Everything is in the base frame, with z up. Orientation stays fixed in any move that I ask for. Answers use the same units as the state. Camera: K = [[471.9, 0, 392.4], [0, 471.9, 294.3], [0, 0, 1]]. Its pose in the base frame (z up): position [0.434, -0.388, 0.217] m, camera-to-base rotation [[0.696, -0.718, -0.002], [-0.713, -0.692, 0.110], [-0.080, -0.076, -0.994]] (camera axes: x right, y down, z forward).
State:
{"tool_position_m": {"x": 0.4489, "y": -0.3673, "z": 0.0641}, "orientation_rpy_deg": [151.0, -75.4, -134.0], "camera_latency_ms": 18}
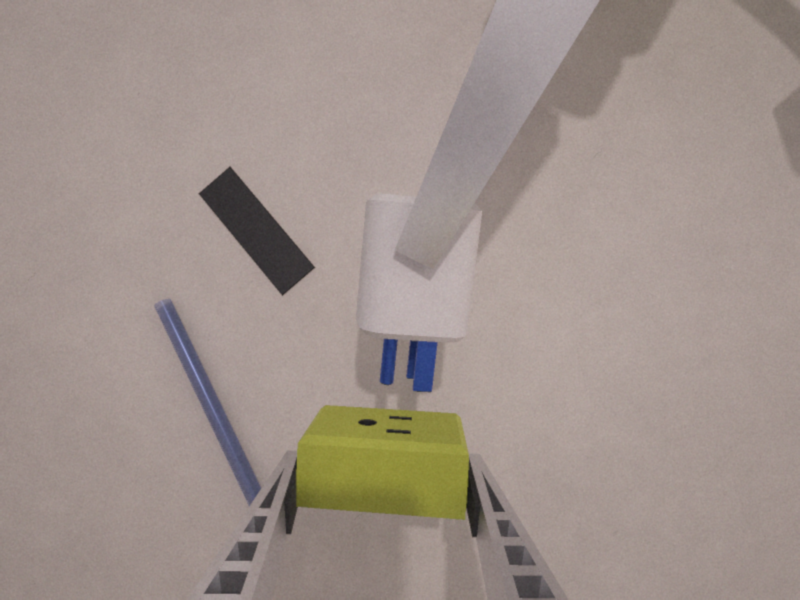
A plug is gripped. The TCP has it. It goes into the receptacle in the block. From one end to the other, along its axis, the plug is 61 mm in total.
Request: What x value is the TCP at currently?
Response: 0.4489 m

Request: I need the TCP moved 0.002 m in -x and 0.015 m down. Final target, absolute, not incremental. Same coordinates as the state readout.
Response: {"x": 0.4469, "y": -0.3673, "z": 0.0491}
